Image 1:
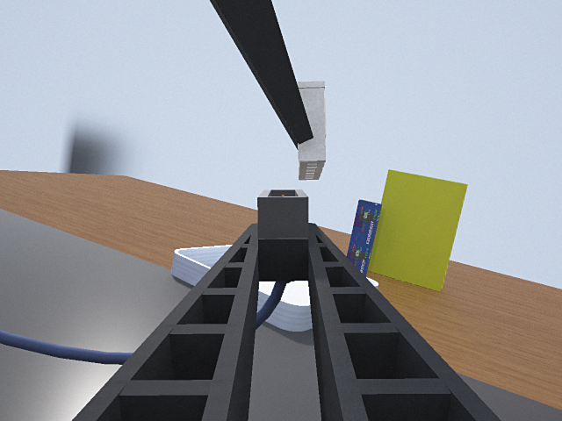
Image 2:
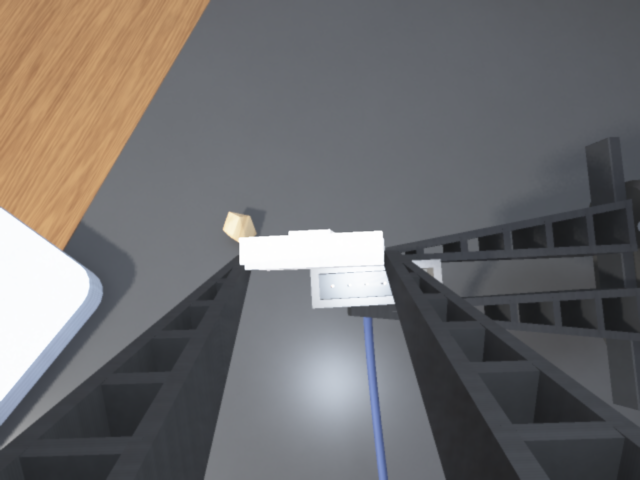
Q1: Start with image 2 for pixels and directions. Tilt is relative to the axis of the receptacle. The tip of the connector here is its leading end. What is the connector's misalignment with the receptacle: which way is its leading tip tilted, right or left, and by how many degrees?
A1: Right, 10 degrees

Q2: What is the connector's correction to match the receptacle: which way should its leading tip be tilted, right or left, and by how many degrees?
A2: Left, 10 degrees

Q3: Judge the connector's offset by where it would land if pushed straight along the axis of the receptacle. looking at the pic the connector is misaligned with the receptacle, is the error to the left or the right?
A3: to the left

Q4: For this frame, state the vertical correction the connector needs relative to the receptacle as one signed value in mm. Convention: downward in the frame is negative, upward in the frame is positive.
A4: -9.2 mm
